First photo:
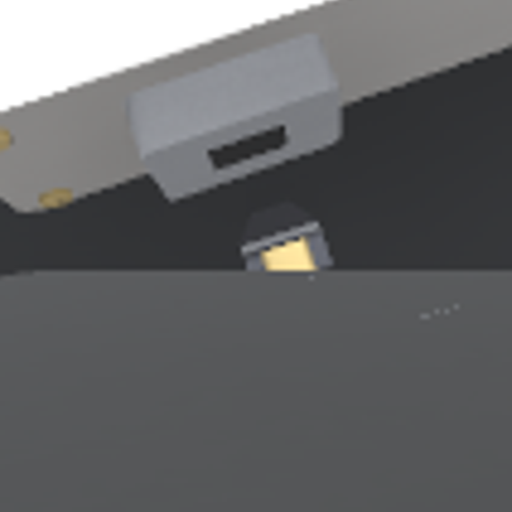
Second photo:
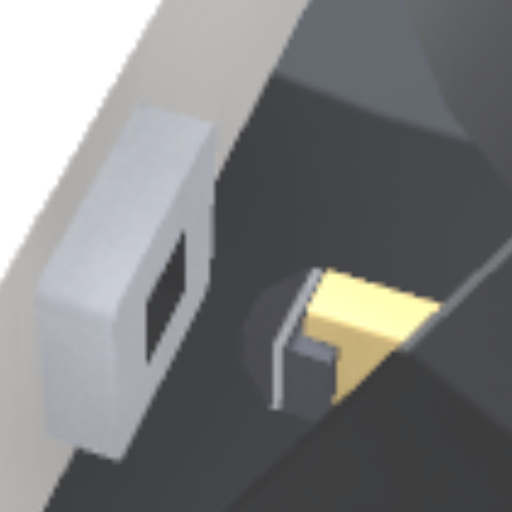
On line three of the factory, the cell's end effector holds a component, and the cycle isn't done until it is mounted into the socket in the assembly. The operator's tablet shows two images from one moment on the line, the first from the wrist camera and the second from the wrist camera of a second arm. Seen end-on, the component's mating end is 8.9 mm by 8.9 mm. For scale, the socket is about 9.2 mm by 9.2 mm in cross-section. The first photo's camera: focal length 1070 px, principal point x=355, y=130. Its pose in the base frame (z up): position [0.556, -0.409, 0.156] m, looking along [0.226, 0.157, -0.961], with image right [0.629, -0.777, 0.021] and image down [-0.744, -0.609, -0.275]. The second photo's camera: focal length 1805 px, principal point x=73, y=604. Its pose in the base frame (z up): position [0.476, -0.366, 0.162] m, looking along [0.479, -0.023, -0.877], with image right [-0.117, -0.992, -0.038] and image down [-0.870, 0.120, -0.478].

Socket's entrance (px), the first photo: x=248, y=148
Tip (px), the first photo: x=271, y=212
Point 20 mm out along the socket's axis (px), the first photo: x=307, y=310
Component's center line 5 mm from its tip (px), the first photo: x=284, y=252
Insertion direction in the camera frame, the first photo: [-0.35, -0.90, 0.25]
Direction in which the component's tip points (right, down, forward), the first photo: [-0.32, -0.90, 0.30]
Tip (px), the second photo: x=251, y=325
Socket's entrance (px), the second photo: x=165, y=297
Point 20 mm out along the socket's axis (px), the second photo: x=382, y=368
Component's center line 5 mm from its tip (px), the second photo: x=305, y=342
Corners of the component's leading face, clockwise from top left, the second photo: x=261, y=290, x=261, y=322, x=241, y=360, x=241, y=328
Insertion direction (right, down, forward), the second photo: [-0.91, -0.34, 0.22]
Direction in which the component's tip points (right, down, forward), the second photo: [-0.90, -0.34, 0.28]
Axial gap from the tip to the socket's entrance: 8.1 mm
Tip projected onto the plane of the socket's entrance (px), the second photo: x=165, y=297
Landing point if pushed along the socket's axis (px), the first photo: x=248, y=148
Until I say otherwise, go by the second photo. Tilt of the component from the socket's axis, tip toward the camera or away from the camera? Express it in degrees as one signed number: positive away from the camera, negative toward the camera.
3
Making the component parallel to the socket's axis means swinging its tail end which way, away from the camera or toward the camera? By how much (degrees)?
Away, 3°
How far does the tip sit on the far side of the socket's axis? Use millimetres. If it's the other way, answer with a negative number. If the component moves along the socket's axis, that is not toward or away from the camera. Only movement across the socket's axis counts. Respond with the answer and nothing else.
0.0
